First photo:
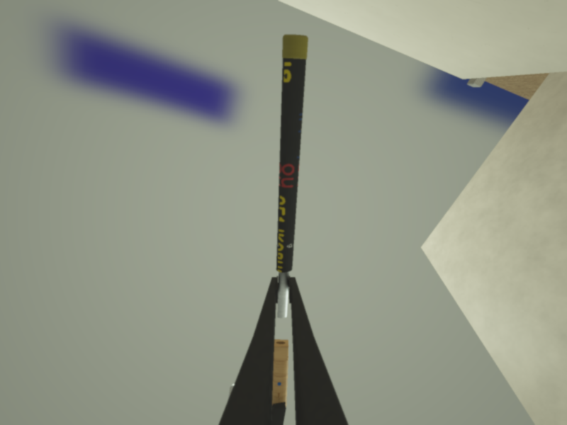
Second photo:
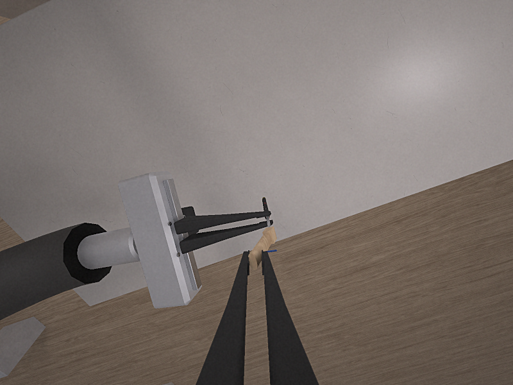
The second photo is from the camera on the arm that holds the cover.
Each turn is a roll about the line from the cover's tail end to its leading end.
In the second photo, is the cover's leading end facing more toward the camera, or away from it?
Away

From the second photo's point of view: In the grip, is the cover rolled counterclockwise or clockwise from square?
Counterclockwise
